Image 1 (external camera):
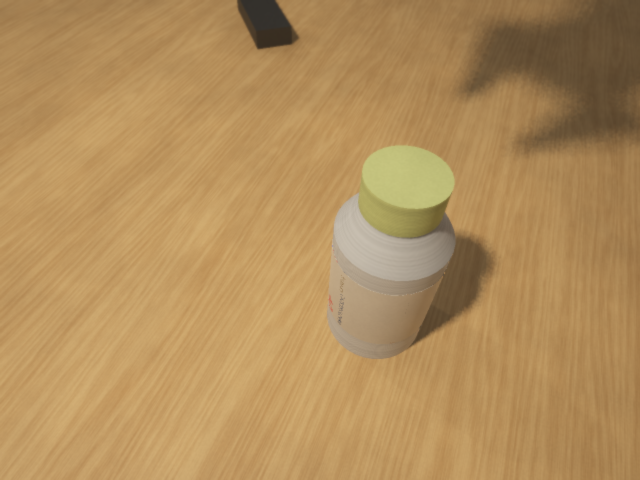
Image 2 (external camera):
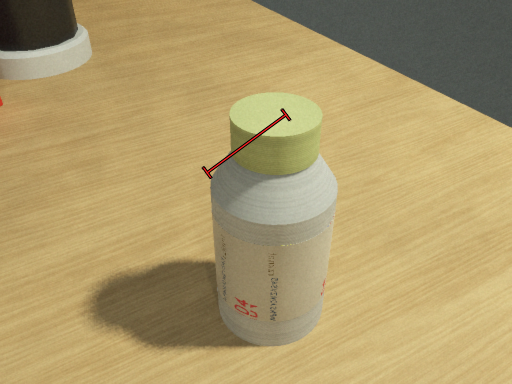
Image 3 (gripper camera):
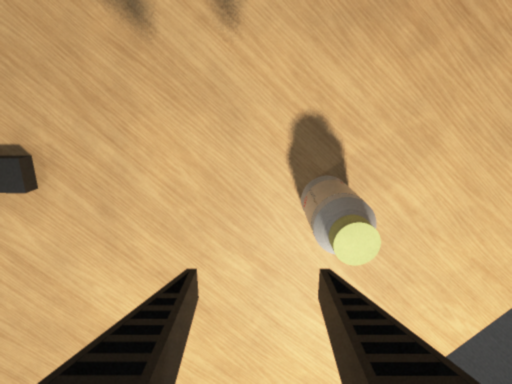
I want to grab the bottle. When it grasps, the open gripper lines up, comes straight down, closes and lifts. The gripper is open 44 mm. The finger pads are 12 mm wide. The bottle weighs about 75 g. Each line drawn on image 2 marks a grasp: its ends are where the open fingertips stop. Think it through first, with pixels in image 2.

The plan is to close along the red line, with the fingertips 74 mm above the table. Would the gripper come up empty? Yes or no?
Open fingertips: [207, 172] and [285, 114]
Way in: clear.
The fingers overlap it by 13 mm from their tips.
Width at the pads: 27 mm
Once gripped, the pads press on it about 10° from head-on.
Weight: about 75 g
Center of mass: [272, 232], 9 mm horizontally from the middle of where it's gripped
The pads can hold that.
Answer: No
